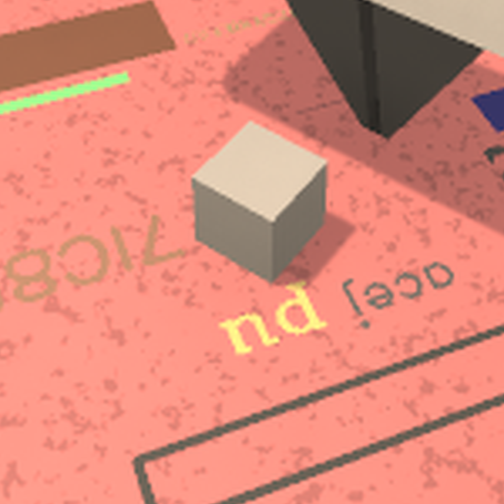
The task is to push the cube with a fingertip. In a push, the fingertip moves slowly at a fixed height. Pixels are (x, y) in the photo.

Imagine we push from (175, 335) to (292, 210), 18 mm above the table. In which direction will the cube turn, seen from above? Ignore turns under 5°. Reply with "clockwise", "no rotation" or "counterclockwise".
counterclockwise
